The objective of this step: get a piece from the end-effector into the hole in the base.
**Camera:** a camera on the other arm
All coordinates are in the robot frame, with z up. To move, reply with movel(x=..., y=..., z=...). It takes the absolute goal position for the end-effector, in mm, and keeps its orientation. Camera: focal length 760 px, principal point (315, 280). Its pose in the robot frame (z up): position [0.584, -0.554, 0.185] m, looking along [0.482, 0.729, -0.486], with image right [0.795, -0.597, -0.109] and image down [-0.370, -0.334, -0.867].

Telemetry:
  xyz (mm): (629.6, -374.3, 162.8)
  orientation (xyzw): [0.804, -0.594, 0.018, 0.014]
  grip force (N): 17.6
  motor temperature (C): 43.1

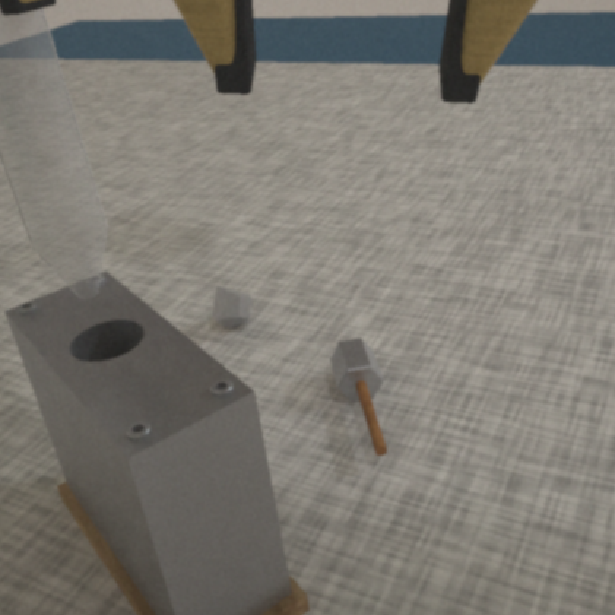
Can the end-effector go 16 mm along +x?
movel(x=645.6, y=-374.3, z=162.8)
